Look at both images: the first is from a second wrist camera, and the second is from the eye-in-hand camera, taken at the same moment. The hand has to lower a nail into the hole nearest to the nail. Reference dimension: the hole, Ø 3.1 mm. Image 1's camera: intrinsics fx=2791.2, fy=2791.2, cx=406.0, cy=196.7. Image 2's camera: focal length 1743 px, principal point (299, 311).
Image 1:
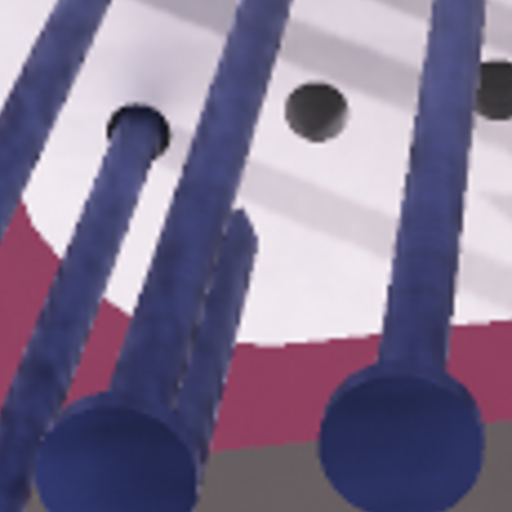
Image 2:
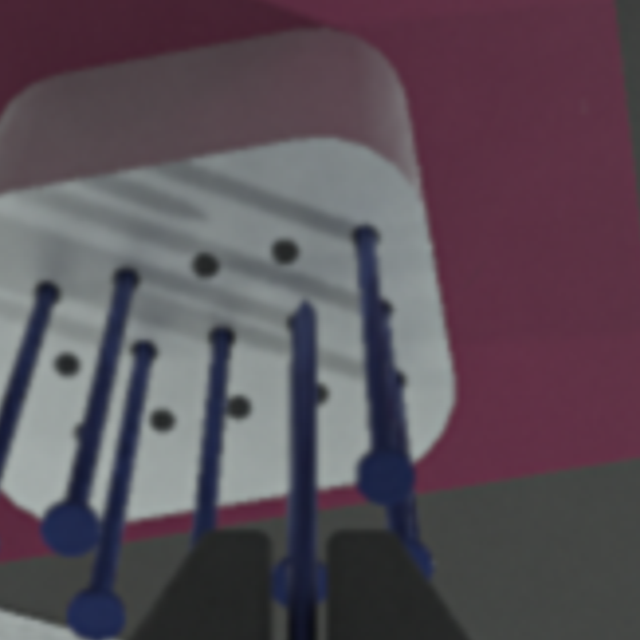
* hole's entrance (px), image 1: (316, 112)
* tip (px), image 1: (241, 209)
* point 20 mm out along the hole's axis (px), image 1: (271, 297)
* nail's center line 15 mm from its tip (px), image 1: (198, 371)
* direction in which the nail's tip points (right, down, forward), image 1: [0.06, -0.42, 0.91]
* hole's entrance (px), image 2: (284, 251)
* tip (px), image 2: (305, 300)
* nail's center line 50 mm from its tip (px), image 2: (302, 579)
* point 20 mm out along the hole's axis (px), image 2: (283, 334)
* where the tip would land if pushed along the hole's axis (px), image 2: (305, 253)
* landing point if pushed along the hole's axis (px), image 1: (270, 106)
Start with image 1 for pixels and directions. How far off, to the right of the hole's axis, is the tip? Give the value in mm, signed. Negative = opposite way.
-2
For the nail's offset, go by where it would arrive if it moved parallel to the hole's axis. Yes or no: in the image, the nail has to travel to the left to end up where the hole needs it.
No
